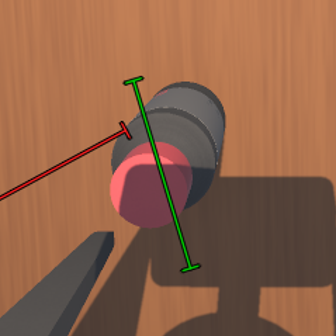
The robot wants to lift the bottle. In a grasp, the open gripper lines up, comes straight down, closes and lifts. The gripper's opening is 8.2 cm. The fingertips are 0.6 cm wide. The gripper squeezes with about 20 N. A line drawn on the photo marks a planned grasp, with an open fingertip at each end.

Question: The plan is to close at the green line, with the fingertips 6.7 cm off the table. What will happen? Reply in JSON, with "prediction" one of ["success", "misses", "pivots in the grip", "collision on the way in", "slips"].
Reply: {"prediction": "success"}
